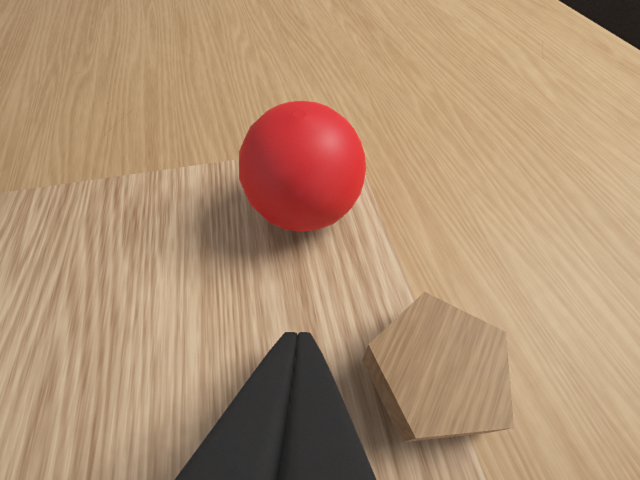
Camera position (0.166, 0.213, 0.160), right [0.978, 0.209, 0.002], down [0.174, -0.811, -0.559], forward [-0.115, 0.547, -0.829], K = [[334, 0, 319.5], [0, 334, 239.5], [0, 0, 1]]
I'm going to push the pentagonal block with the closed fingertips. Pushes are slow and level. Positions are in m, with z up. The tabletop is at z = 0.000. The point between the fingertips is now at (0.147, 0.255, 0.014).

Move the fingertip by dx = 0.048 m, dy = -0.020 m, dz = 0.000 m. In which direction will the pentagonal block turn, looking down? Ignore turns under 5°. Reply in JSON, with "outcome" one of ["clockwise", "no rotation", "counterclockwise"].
{"outcome": "counterclockwise"}

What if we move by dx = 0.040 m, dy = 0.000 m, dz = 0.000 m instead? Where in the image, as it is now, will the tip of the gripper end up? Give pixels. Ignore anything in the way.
(389, 361)

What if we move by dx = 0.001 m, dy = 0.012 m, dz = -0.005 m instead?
(307, 320)

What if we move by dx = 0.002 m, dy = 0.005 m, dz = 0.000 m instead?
(303, 332)

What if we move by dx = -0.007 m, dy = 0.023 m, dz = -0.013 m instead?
(297, 303)
